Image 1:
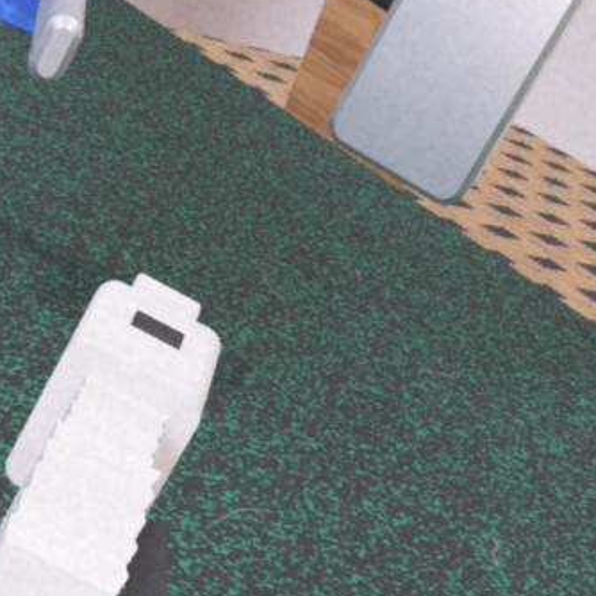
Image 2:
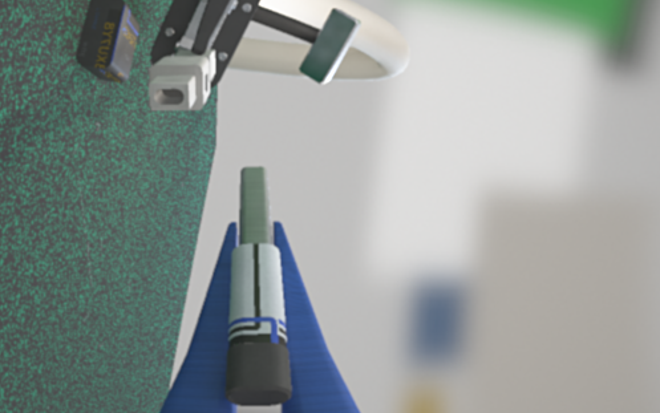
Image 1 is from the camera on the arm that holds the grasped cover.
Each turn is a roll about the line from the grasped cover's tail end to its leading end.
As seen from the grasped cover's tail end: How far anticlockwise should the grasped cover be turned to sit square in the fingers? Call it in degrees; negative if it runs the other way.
27.1

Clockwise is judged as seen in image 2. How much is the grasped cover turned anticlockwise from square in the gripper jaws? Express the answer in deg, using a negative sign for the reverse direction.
27.1

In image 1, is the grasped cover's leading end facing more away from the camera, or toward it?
away

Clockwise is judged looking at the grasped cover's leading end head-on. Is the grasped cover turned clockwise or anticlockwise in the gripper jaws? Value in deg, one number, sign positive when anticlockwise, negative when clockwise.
27.1
